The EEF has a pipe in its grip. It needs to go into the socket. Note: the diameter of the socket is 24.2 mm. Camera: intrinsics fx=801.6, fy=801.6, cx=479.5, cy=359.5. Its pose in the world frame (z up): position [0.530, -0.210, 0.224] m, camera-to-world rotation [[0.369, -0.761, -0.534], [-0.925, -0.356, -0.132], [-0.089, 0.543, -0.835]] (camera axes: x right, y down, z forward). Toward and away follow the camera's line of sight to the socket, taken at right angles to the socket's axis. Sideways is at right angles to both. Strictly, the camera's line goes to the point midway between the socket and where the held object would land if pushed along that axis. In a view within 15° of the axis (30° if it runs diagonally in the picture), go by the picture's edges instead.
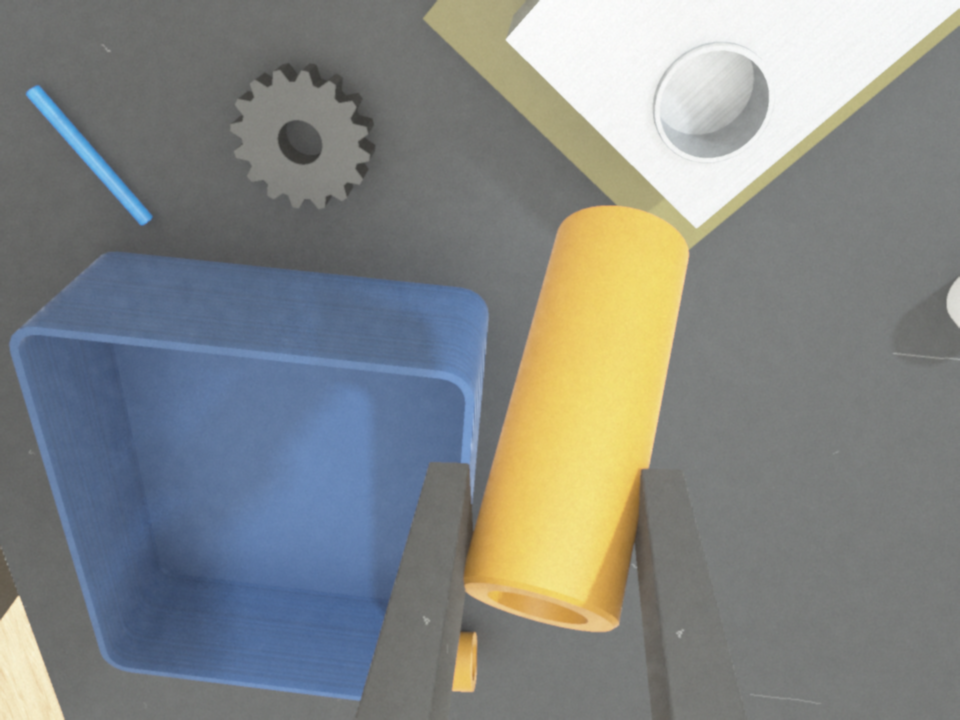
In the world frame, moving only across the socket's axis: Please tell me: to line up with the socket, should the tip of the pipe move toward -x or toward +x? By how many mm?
+x, 18.3 mm
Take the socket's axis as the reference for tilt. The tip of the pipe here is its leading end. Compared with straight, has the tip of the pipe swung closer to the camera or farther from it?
closer
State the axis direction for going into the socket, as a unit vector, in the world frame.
[0.00, 0.00, -1.00]
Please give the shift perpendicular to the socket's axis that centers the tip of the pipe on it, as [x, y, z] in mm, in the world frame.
[18.3, -17.2, 0.0]
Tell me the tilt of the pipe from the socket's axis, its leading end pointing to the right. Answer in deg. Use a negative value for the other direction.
22
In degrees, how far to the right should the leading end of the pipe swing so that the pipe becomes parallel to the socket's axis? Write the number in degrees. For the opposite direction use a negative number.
-22
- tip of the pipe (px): [621, 248]
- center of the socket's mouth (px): [713, 106]
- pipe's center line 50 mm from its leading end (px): [558, 514]
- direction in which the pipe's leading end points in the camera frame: [0.26, -0.87, 0.43]
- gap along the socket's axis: 54.4 mm
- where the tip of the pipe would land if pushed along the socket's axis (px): [607, 149]
